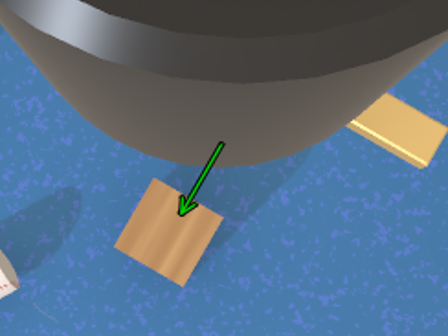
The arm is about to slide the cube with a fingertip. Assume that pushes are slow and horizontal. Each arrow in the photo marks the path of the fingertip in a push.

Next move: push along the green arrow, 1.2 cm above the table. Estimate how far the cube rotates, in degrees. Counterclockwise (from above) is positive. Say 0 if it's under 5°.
0
